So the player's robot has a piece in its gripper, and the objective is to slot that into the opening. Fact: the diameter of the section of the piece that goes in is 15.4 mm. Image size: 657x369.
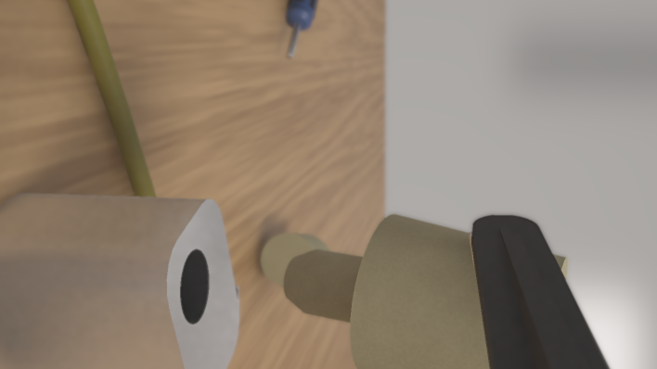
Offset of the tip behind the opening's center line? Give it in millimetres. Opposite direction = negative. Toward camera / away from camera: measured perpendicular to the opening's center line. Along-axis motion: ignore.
-3.0
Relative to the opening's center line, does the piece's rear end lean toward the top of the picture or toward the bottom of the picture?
Down
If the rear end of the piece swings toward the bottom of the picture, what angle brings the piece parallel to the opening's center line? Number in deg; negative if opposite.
-7.7
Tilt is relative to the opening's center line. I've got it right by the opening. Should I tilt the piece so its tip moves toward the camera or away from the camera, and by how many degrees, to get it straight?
Tip toward the camera, 12.8°
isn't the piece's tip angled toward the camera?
no
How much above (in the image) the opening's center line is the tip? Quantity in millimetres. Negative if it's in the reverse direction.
3.0
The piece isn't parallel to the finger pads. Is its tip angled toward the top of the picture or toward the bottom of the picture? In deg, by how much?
0.7° up
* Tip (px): [294, 277]
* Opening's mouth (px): [195, 286]
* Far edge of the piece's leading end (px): [304, 279]
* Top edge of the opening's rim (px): [197, 250]
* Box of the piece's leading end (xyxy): [283, 255, 304, 300]
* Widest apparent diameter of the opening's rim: 73 px
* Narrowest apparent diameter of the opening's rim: 28 px
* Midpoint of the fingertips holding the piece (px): [495, 307]
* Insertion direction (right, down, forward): [-1.00, -0.04, 0.08]
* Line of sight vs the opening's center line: 68.5°
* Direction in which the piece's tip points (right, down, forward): [-0.94, -0.16, 0.30]
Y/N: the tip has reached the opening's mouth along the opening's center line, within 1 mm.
No
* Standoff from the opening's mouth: 24.8 mm
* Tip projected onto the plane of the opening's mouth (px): [191, 273]
